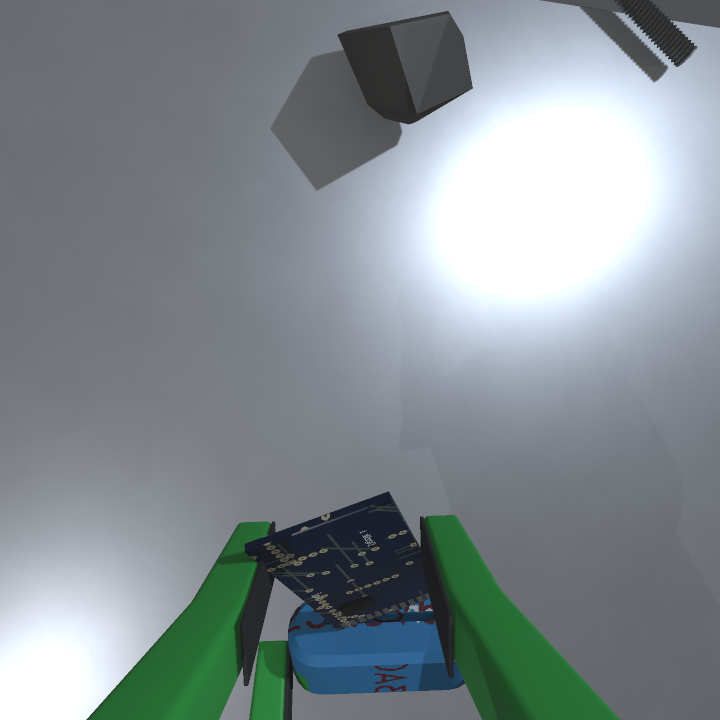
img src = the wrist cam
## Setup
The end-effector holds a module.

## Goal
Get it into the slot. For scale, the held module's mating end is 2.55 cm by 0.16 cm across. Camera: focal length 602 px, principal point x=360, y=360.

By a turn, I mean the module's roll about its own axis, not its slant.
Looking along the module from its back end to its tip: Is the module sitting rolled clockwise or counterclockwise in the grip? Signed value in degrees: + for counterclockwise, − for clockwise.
12.2
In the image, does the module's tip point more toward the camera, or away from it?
away
